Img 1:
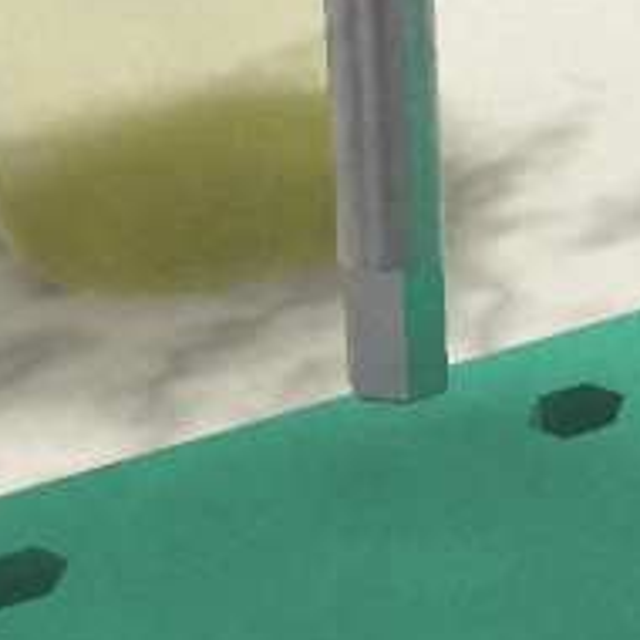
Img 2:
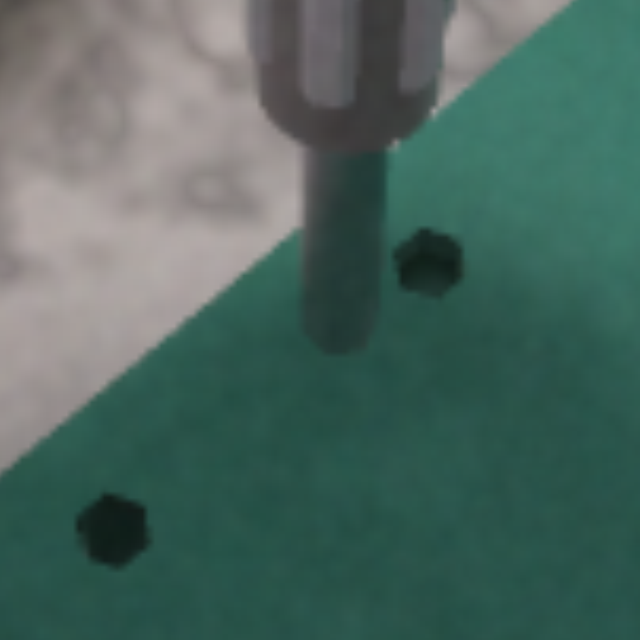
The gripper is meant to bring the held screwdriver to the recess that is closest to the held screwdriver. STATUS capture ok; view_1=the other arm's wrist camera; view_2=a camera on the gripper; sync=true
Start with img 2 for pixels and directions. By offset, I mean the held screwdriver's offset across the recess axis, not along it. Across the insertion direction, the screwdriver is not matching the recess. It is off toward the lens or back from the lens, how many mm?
Toward the lens, 8.9 mm.
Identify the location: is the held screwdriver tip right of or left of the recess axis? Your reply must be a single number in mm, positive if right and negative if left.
-8.7
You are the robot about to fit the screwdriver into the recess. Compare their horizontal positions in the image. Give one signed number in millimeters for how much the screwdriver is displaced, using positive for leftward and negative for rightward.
+8.7 mm
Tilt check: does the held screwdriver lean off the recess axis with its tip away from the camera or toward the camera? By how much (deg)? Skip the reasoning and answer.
16° toward
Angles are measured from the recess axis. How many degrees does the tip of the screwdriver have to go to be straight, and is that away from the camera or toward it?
16°, away from the camera
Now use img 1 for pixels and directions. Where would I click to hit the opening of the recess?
[575, 410]
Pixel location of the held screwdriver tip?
[398, 390]
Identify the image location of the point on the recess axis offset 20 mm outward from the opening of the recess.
[528, 175]
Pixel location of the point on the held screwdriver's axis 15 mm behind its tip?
[388, 189]
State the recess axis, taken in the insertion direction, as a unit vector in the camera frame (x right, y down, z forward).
[0.08, 0.83, 0.55]
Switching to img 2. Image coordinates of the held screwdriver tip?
[339, 327]
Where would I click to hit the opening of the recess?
[430, 263]
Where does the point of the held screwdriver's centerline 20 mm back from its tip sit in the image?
[343, 208]
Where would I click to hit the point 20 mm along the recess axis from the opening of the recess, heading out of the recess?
[436, 195]
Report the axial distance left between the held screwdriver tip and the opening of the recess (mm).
6.1
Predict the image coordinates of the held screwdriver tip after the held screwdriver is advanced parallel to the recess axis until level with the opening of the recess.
[339, 344]
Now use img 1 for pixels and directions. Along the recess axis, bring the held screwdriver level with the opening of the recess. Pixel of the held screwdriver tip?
[415, 461]
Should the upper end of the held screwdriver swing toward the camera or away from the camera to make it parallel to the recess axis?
Toward
